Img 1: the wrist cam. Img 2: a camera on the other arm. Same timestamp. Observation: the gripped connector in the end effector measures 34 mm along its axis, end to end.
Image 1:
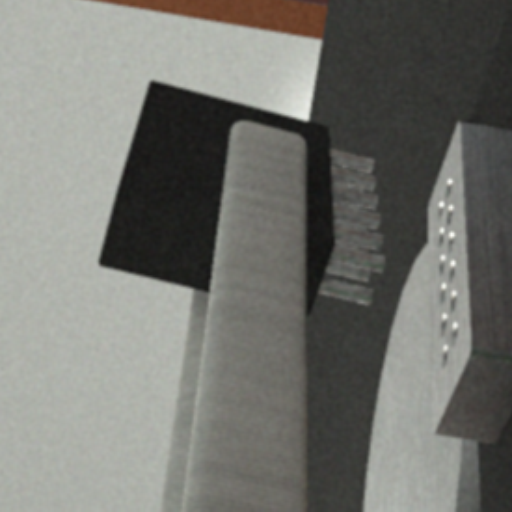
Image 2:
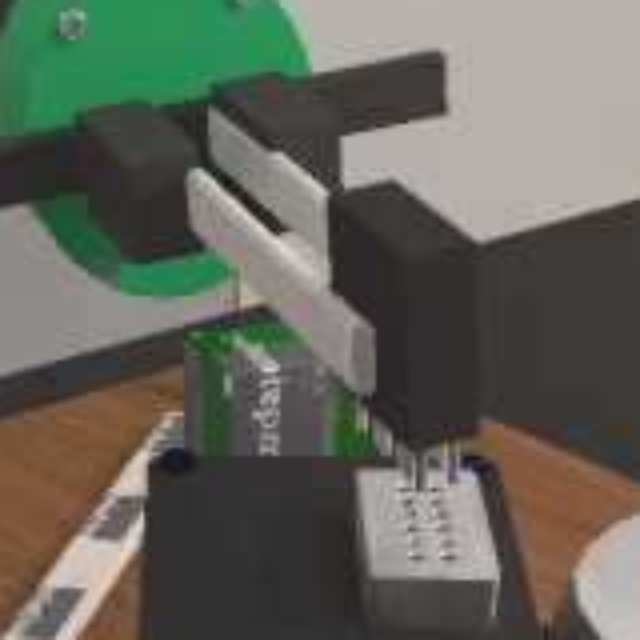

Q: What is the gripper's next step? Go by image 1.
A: Swing the gripped connector's back end 5 degrees toward the bottom of the picture and 4 degrees away from the viewer, pivoting on its leading end. Twist it 18 degrees clockwise, as seen from its back end. Shift the gripped connector 4 mm toward the bottom of the picture and 2 mm away from the viewer. Then slide it straight in.
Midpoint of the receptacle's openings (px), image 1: (446, 269)
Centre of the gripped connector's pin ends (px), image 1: (371, 227)
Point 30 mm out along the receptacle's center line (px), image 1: (233, 234)
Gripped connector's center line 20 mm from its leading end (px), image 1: (230, 191)
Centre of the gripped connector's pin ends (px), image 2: (406, 454)
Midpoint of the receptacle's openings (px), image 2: (425, 521)
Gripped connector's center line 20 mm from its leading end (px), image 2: (402, 321)
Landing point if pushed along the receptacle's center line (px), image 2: (401, 526)
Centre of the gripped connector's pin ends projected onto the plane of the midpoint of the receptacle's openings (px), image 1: (453, 240)
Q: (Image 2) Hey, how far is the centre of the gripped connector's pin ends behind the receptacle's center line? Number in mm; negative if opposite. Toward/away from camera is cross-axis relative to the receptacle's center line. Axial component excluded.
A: -2
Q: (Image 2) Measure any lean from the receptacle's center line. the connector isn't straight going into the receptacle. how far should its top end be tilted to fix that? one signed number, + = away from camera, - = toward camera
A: +2°
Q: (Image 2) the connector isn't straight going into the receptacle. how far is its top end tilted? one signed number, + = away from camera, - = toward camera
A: -2°
